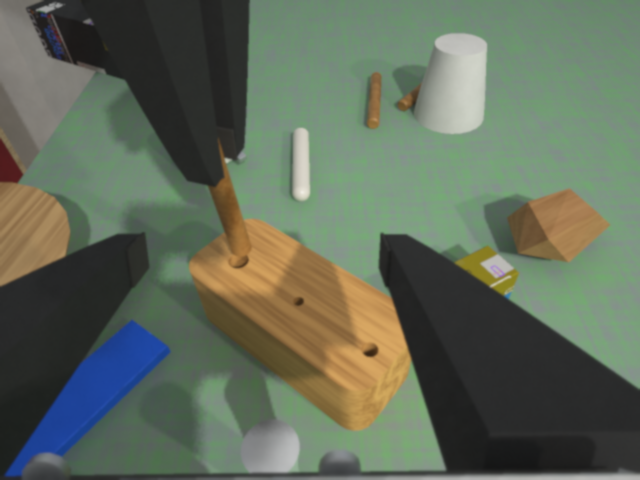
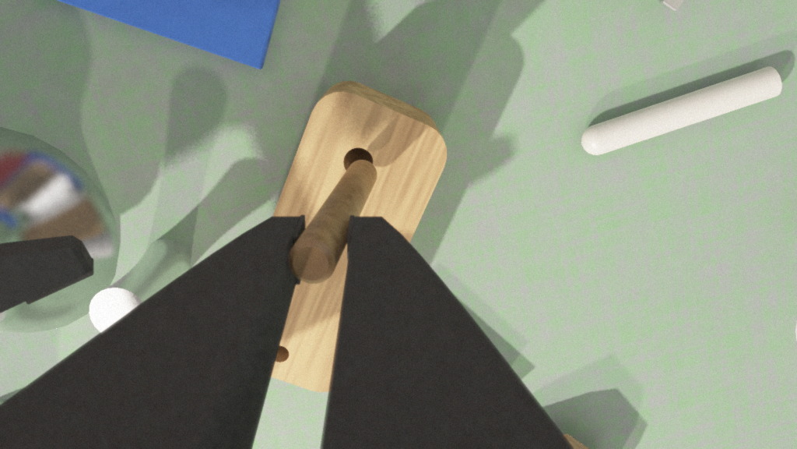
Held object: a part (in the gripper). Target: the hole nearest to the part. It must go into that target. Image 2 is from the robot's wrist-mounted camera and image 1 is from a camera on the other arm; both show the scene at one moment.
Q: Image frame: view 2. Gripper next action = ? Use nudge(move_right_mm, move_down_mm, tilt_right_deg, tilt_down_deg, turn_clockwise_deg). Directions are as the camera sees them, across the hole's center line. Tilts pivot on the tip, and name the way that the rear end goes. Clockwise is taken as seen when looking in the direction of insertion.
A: nudge(-1.7, -2.3, 6, 0, 0)
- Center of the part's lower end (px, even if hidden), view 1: (242, 250)
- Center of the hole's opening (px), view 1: (238, 260)
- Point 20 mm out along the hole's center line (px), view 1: (231, 232)
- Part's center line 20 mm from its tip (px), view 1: (233, 223)
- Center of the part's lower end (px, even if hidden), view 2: (362, 173)
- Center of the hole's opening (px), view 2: (358, 162)
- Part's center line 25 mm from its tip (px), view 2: (351, 193)
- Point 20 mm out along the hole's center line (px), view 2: (355, 176)
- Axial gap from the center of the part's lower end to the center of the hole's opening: 6.8 mm
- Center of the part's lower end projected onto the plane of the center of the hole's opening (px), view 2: (363, 169)
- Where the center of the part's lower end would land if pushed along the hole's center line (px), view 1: (244, 259)
